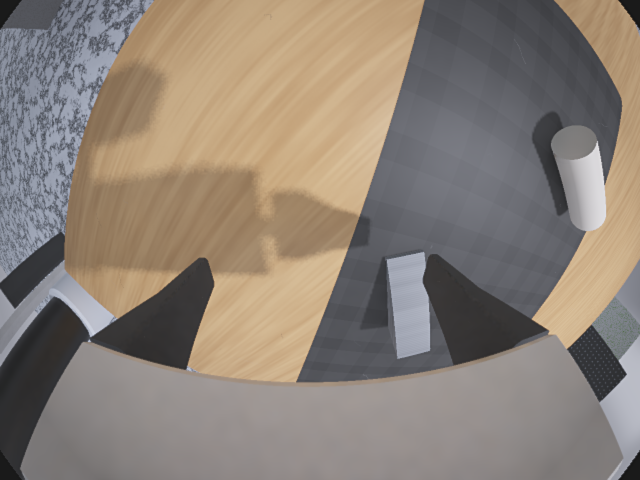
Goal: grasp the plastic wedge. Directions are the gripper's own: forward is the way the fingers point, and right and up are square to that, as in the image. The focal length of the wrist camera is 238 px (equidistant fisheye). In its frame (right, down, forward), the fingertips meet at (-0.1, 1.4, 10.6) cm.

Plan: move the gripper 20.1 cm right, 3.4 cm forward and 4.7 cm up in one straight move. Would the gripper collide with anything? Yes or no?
Yes

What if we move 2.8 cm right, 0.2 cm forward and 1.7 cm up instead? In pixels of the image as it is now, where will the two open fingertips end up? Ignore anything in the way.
(262, 237) and (477, 235)

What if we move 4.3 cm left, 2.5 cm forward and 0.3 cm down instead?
(167, 250) and (333, 248)
